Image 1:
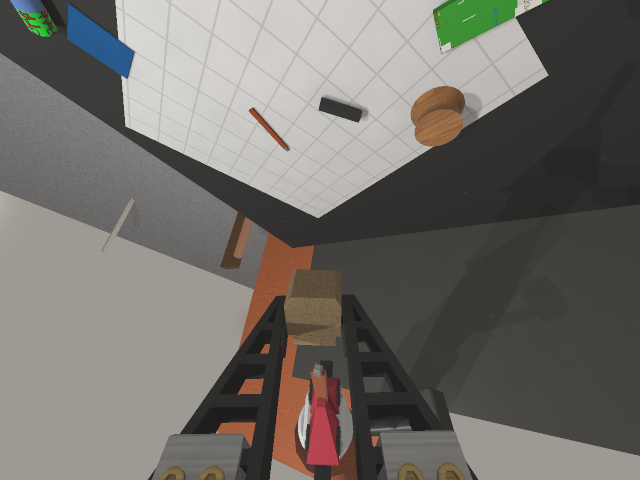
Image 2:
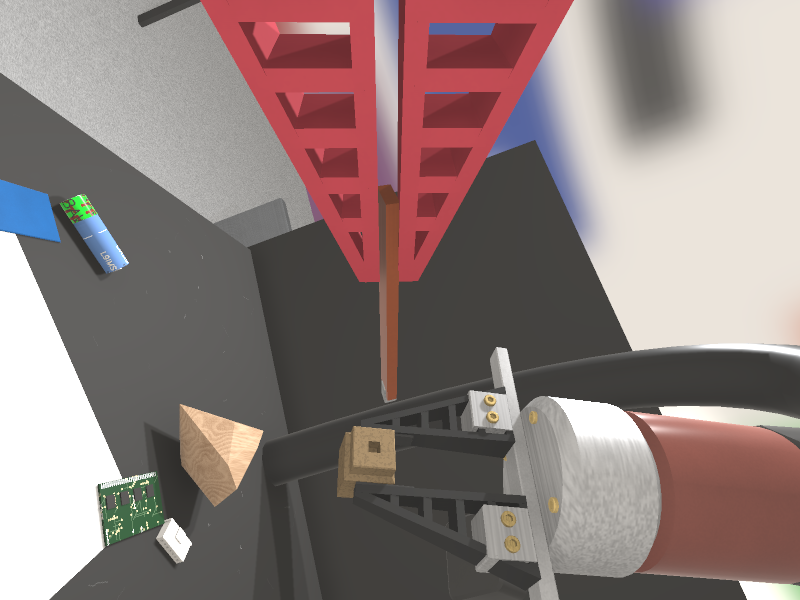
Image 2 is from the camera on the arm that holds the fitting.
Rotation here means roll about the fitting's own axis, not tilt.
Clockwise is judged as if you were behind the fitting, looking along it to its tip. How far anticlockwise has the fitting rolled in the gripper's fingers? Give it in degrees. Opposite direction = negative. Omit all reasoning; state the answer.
14
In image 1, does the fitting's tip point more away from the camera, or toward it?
Toward
